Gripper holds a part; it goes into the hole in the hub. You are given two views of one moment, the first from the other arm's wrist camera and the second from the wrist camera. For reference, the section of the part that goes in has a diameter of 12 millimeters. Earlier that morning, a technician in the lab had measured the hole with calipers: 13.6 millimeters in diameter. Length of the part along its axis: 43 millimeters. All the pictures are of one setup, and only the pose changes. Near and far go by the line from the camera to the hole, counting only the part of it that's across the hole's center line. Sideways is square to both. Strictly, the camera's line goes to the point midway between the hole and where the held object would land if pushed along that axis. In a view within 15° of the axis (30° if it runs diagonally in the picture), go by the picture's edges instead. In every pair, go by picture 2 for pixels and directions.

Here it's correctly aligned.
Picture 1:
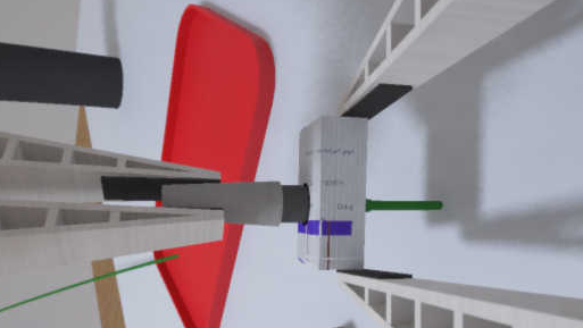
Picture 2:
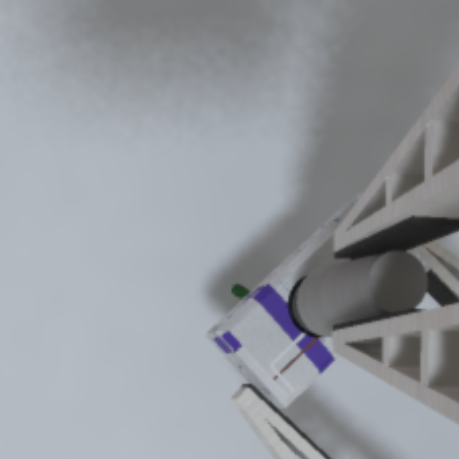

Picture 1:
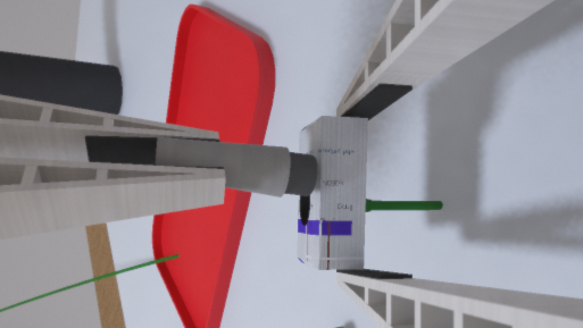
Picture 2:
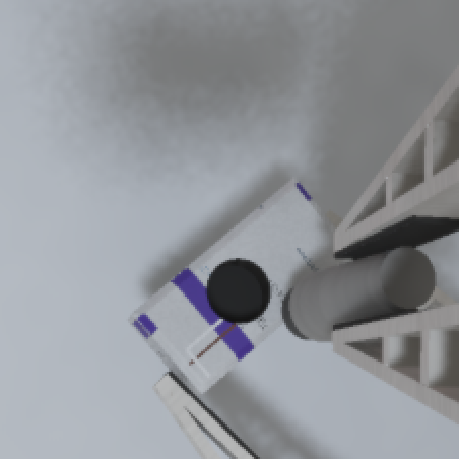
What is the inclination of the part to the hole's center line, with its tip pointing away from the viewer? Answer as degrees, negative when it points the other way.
-6

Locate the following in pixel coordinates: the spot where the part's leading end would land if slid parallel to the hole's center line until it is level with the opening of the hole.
[305, 312]

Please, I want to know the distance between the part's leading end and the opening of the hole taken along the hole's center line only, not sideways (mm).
2 mm

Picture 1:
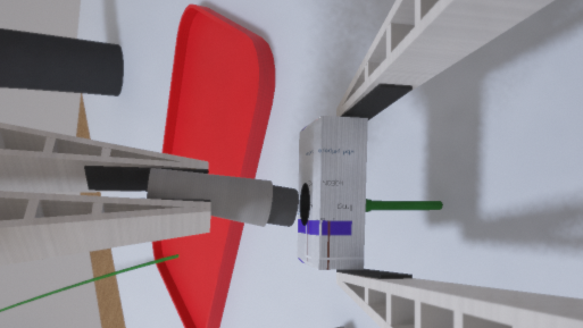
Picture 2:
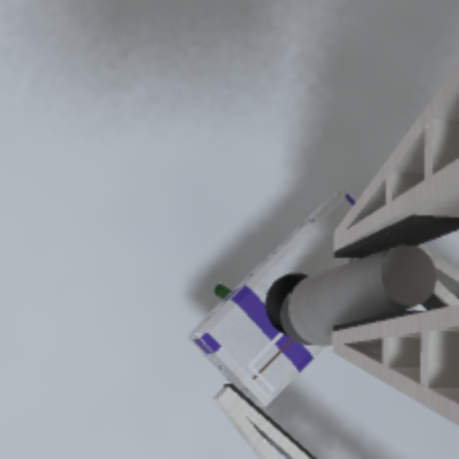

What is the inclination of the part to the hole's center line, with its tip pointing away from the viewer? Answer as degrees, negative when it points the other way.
-7

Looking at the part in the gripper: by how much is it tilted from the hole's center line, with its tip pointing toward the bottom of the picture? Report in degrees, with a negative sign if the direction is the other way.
3

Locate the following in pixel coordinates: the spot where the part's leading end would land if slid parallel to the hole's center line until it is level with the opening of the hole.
[301, 318]

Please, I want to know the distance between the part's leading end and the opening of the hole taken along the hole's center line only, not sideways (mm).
4 mm

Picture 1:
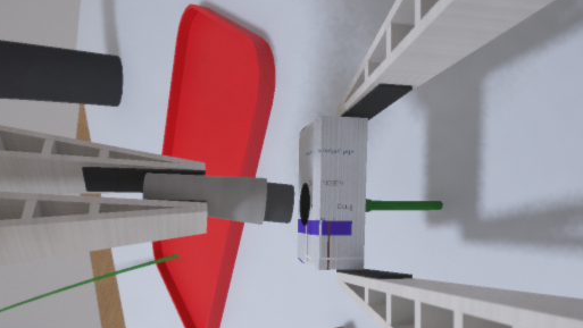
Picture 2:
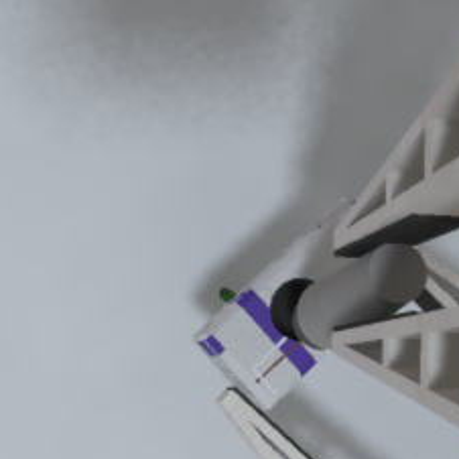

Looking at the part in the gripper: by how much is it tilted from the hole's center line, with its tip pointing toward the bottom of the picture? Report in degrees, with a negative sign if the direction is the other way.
6

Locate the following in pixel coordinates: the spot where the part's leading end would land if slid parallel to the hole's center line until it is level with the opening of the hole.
[312, 323]

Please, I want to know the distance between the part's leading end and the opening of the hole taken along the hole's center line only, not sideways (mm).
5 mm

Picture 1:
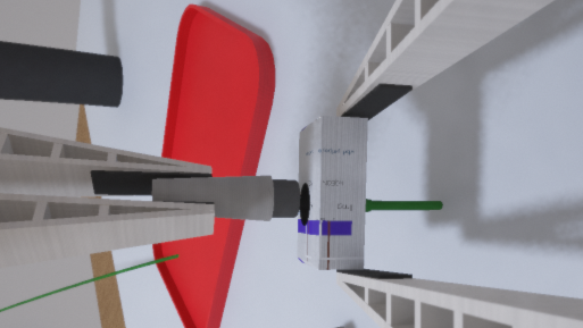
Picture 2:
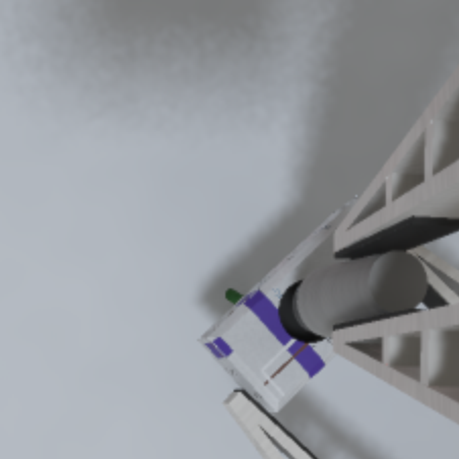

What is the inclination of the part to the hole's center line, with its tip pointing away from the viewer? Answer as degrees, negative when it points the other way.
0

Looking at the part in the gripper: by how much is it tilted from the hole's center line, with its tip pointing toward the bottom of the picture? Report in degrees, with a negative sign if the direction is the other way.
0

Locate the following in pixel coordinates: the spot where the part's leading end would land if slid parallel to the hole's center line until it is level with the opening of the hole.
[315, 306]

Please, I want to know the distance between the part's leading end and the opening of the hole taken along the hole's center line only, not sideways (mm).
3 mm

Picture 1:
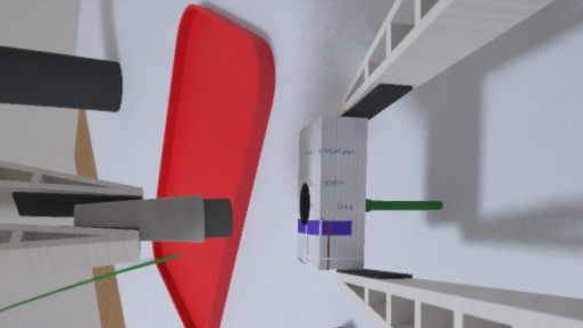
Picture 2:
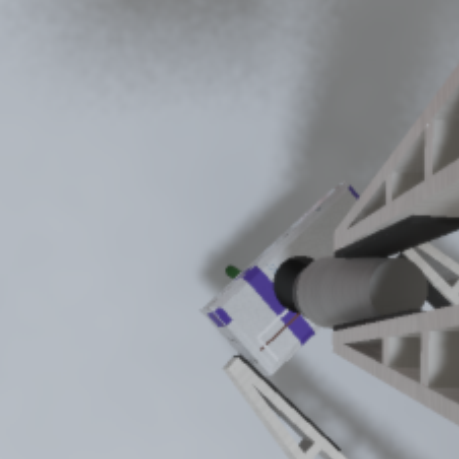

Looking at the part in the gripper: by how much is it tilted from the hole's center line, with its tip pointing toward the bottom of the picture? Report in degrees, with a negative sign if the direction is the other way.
-4

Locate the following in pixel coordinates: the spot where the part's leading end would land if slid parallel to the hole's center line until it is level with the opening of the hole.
[290, 300]

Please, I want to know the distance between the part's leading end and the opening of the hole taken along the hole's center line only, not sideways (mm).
24 mm
